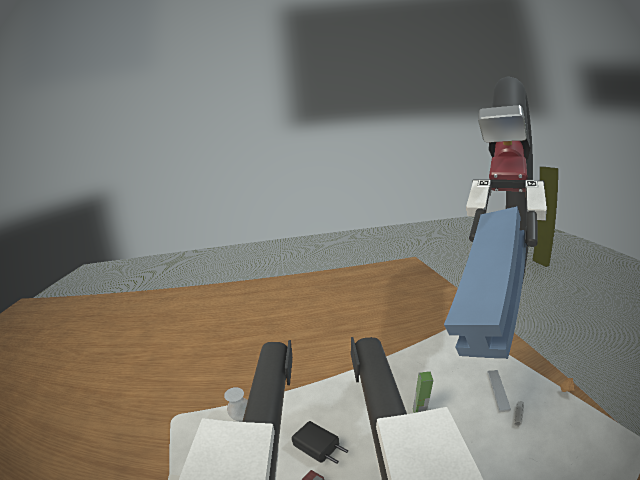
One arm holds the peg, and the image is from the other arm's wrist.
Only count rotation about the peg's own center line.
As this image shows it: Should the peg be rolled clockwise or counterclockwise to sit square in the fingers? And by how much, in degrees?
Clockwise, 17 degrees
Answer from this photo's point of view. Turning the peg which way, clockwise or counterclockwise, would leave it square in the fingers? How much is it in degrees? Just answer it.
Clockwise, 17 degrees
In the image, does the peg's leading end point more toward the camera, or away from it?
Toward
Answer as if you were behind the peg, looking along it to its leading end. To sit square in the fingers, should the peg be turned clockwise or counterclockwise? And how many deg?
Counterclockwise, 17 degrees
